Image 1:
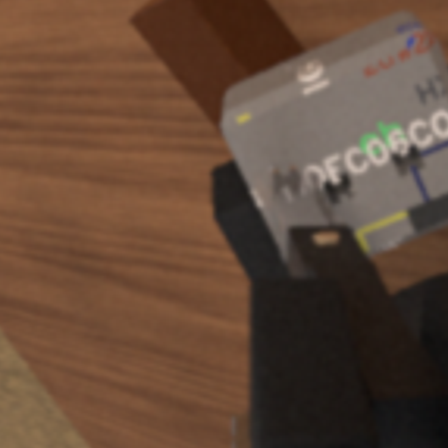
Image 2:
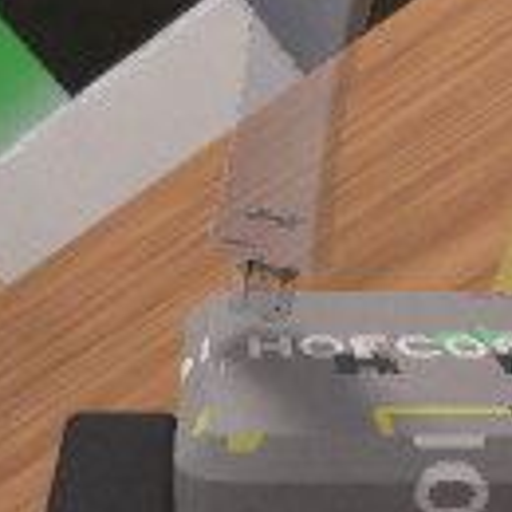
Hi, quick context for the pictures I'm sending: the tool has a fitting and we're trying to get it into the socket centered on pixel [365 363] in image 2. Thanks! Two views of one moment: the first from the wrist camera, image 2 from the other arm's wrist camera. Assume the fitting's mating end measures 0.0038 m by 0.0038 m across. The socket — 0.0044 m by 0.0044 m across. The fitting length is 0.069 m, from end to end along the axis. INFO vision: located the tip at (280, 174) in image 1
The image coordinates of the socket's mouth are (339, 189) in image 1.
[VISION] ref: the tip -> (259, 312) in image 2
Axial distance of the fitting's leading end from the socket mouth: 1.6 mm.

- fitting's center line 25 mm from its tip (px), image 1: (311, 232)
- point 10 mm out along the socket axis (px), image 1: (345, 214)
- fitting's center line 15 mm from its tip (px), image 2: (290, 121)
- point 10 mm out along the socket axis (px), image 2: (370, 227)
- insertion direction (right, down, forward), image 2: [0.00, 0.97, 0.24]
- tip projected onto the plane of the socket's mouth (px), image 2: (259, 331)
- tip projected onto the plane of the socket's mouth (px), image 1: (280, 171)
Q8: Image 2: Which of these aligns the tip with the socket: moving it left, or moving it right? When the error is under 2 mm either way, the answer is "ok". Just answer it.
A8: right
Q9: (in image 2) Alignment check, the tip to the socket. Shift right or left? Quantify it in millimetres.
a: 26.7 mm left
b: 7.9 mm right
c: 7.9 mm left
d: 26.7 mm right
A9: b
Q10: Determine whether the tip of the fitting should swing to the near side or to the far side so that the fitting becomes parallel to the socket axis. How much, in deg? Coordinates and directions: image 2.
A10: 1° to the far side
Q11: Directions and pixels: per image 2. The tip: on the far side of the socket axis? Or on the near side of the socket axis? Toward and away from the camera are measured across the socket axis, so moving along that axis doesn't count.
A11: far side
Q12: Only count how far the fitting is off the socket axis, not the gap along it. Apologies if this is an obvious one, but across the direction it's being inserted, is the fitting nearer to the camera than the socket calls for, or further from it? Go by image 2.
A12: further
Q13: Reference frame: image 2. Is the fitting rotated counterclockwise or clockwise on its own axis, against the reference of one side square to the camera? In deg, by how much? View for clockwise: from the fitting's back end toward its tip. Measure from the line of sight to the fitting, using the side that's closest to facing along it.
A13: Can't tell exactly from this view: somewhere between 36° clockwise and 1° counterclockwise. A closer look or another angle would help.
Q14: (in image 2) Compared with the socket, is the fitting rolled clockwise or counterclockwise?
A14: clockwise
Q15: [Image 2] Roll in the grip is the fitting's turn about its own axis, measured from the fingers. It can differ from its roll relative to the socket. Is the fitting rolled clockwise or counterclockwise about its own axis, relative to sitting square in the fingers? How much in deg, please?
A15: Can't tell exactly from this view: probably between 14° clockwise and 20° counterclockwise. I'd look again from closer, or from another side.
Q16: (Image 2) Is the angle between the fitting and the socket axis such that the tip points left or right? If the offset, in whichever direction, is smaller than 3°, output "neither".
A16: left
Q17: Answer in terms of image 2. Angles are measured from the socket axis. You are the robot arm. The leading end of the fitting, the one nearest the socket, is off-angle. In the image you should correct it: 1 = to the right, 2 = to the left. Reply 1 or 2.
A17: 1
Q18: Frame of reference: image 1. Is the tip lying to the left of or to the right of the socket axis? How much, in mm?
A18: 8.8 mm left
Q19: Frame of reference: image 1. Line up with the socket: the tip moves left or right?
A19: right
